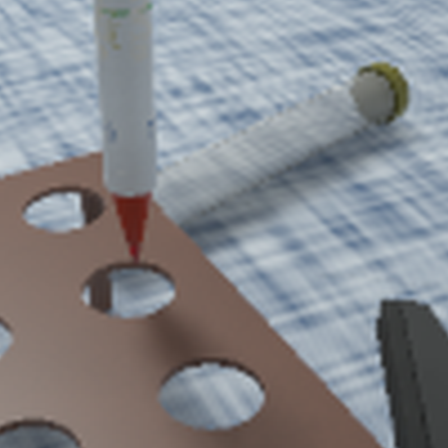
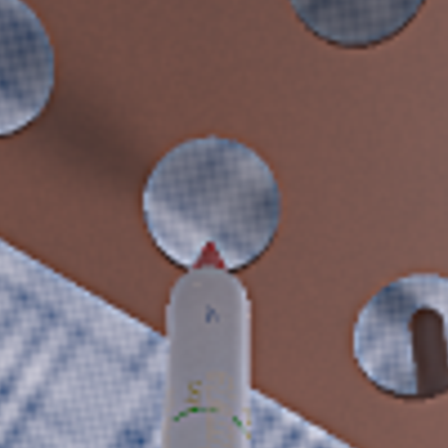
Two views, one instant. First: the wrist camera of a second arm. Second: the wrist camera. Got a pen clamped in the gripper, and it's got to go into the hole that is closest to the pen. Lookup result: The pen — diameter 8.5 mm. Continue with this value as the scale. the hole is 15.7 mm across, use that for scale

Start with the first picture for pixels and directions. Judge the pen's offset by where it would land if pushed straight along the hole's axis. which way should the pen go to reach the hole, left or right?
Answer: left
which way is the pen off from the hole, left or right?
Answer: right
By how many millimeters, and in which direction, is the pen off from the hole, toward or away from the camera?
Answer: 2 mm away from the camera
